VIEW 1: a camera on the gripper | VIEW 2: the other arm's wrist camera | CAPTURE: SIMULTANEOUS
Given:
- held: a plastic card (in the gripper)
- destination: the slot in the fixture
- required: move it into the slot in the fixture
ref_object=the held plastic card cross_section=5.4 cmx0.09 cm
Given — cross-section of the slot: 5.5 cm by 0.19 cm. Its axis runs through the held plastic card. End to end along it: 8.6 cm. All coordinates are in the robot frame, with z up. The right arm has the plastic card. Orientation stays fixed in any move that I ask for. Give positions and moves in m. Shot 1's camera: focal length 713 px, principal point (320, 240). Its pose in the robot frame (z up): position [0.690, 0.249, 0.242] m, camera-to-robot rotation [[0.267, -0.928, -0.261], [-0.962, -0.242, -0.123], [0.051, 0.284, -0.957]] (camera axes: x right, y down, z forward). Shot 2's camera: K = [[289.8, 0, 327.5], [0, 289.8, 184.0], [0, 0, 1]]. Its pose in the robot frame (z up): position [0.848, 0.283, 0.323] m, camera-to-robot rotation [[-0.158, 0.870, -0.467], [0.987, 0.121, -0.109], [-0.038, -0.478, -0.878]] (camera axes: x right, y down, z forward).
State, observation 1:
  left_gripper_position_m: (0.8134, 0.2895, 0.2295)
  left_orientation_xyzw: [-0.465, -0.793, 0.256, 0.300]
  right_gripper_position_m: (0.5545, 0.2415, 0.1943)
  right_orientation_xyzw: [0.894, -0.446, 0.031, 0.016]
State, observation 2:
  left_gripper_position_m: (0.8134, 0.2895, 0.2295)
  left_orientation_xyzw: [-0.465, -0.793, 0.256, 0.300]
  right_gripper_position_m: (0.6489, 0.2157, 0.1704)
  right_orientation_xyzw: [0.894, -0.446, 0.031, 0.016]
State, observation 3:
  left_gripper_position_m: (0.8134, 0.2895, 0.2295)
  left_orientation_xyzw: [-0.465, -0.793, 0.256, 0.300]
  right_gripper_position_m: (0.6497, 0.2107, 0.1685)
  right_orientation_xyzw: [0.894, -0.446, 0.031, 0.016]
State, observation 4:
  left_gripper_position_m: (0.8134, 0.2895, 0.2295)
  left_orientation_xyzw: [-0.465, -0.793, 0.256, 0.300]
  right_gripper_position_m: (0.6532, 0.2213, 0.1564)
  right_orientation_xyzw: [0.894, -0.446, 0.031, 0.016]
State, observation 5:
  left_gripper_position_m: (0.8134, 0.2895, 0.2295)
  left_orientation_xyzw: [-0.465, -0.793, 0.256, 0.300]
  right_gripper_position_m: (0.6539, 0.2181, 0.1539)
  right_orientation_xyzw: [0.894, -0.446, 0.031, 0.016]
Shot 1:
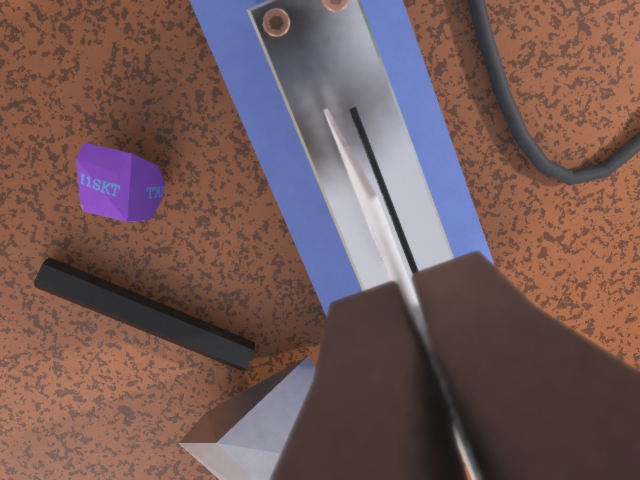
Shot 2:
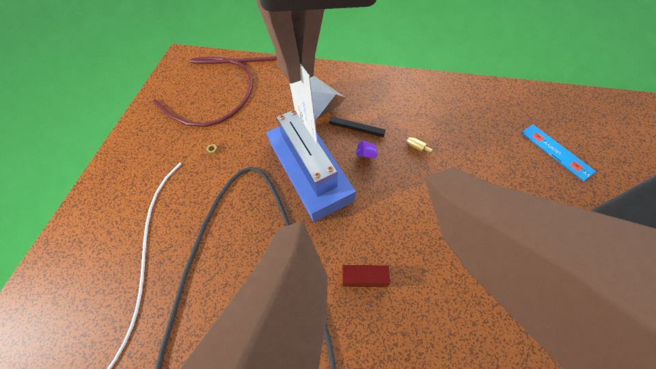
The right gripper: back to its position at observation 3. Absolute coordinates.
(0.6497, 0.2107, 0.1685)
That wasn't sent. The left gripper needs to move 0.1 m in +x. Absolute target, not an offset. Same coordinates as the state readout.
(0.9134, 0.2895, 0.2295)
